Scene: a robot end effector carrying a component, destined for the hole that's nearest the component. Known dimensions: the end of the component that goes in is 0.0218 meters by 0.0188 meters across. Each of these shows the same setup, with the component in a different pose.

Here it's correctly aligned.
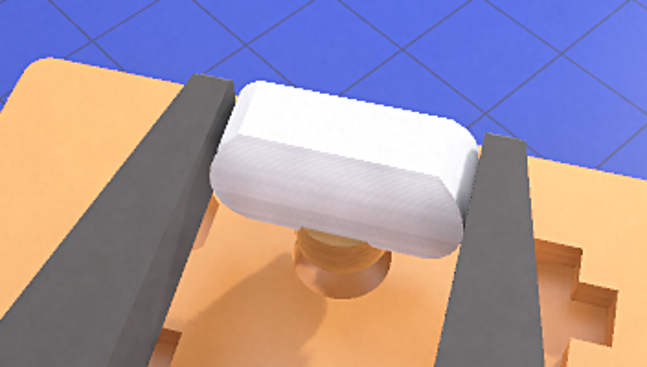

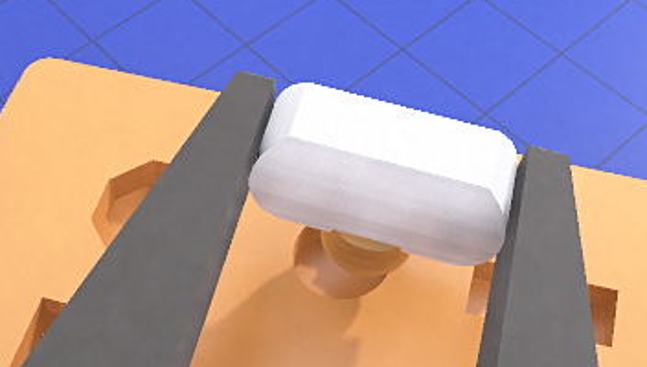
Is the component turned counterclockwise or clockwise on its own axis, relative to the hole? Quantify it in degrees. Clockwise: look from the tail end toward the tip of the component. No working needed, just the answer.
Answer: 1° counterclockwise
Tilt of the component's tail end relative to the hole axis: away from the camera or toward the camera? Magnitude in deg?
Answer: 1° toward
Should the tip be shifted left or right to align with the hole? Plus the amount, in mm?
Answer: 4.8 mm left
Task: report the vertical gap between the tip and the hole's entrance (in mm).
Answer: 7.8

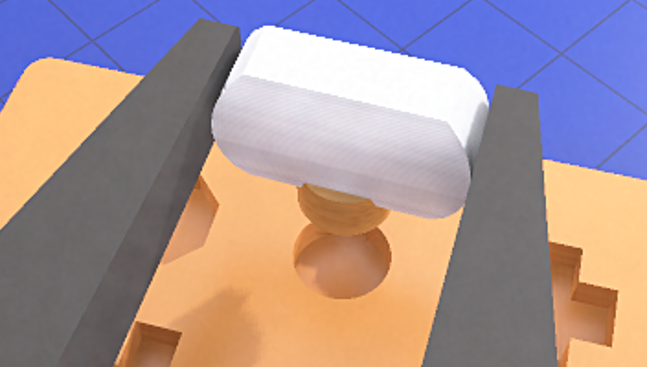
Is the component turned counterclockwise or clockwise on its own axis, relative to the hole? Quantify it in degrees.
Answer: 2° clockwise
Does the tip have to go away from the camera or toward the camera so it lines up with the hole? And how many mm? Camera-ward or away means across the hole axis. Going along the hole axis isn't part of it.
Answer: 3.1 mm toward
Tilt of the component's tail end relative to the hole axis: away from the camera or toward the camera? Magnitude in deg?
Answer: 3° away
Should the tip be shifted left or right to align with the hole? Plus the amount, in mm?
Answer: 0.4 mm left
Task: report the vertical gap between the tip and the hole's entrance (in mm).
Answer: 17.1

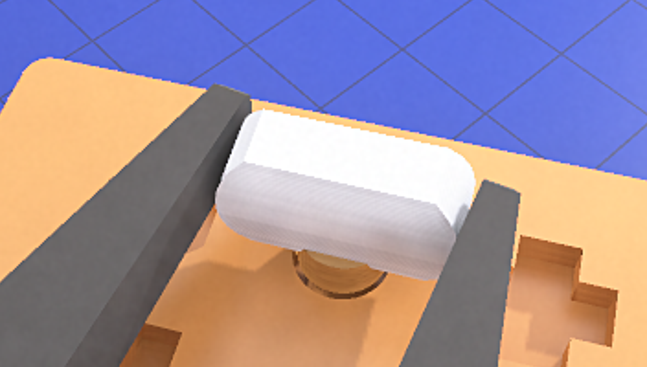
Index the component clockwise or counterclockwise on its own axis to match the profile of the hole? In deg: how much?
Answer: 0°
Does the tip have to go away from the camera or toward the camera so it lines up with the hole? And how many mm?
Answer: 0.0 mm
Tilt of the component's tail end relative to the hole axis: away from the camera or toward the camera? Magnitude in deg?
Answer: 0°
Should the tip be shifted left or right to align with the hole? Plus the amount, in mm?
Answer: 0.2 mm left
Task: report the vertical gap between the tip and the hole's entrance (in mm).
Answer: 0.2

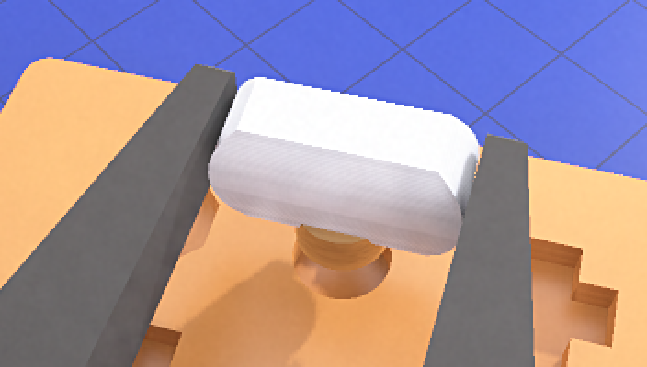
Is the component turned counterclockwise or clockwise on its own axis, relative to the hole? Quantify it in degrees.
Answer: 0°
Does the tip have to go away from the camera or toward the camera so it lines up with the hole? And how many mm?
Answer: 0.0 mm
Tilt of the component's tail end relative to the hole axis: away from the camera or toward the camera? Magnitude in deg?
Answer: 0°
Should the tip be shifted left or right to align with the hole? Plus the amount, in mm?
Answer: 0.0 mm
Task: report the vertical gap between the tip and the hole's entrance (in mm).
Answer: 9.5

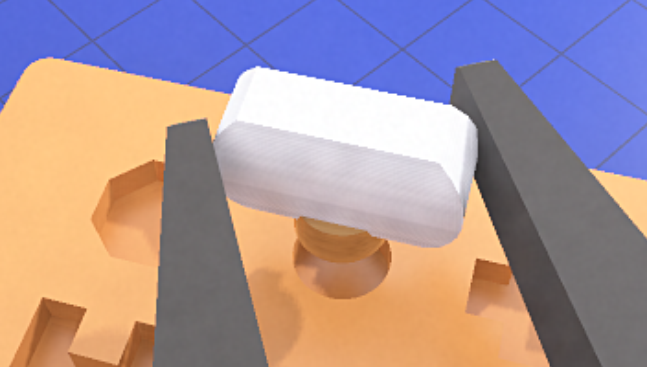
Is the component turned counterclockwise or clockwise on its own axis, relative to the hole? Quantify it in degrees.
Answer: 0°
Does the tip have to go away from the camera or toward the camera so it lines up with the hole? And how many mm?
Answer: 0.6 mm toward
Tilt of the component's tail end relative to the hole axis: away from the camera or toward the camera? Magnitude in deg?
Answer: 0°
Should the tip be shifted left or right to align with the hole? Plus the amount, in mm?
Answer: 0.2 mm right
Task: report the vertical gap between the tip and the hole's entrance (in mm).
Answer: 11.4
